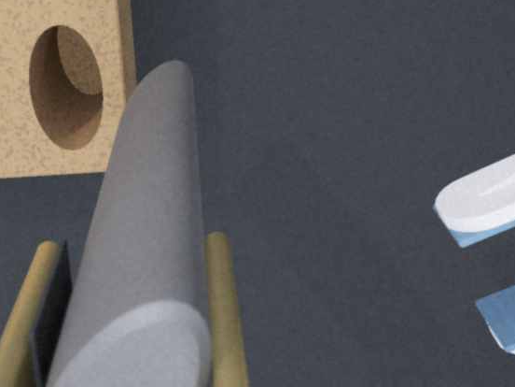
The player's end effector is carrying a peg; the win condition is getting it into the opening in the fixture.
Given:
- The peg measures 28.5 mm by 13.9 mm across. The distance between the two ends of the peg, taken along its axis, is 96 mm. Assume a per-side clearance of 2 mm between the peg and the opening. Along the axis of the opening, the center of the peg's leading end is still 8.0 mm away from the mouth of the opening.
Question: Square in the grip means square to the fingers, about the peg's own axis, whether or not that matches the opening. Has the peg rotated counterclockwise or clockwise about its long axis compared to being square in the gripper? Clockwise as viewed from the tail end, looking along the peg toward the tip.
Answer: Clockwise
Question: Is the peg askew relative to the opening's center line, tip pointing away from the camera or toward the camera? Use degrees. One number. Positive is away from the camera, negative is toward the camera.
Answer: 1.7
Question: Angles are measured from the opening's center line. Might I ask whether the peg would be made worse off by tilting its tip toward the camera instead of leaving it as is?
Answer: No
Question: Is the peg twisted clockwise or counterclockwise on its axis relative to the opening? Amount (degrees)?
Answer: Clockwise, 31.7°
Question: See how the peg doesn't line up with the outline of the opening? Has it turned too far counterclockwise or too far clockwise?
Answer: clockwise
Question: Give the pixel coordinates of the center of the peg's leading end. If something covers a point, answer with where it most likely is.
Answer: (154, 112)
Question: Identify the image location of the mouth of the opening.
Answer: (66, 89)
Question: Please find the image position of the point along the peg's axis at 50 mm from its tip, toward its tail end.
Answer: (142, 208)
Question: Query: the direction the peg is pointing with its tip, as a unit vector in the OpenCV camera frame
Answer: [-0.03, -0.30, 0.95]
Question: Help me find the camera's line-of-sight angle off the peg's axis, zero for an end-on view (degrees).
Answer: 18.5°
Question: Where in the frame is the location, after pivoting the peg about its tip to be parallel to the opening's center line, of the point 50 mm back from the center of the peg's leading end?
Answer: (149, 218)
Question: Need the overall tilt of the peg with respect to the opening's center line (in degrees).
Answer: 2.4°
